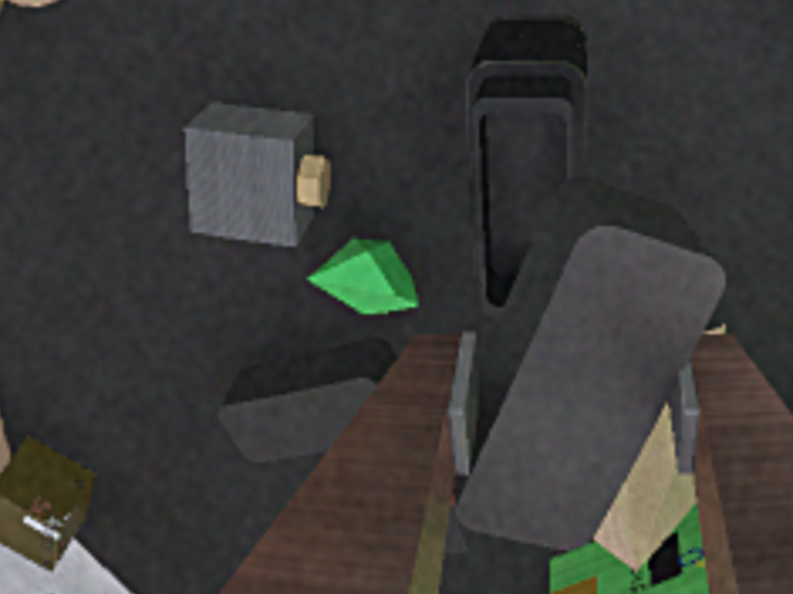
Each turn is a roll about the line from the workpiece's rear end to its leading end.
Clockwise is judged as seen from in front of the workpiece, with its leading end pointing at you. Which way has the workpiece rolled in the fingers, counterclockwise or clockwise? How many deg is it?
23° counterclockwise
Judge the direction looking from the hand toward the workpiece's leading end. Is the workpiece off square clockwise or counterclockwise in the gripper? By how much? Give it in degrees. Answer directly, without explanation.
23° clockwise
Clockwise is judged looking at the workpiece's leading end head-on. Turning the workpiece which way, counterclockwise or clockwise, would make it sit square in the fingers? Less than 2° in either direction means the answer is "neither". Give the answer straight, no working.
Clockwise
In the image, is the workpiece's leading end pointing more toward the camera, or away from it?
Away
